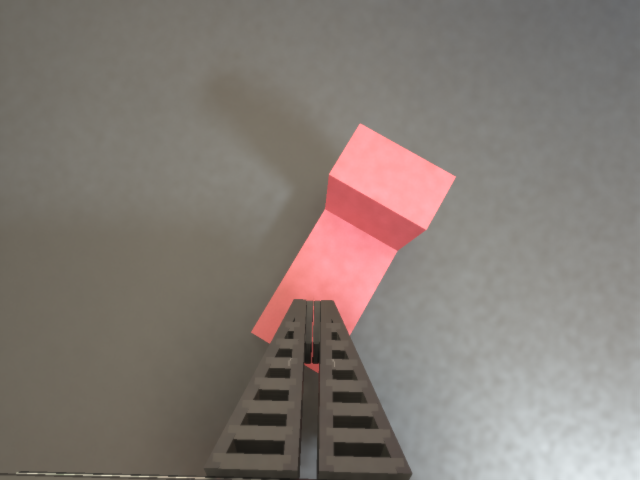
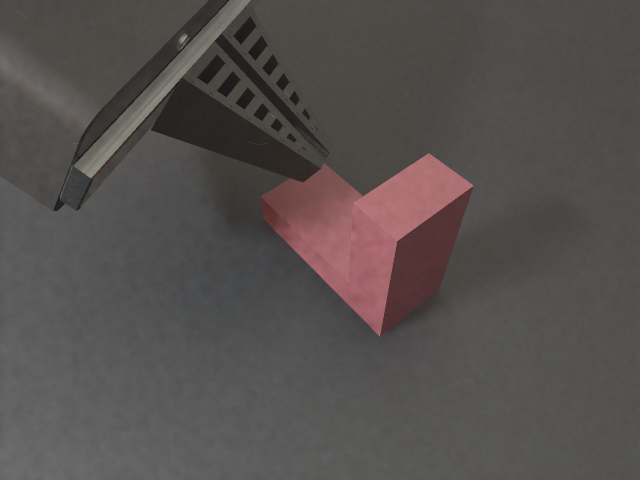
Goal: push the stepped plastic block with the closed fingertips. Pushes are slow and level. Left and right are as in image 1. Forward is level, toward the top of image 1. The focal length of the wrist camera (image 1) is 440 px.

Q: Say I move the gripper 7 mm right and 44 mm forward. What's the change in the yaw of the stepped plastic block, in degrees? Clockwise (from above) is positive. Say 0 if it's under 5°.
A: 11
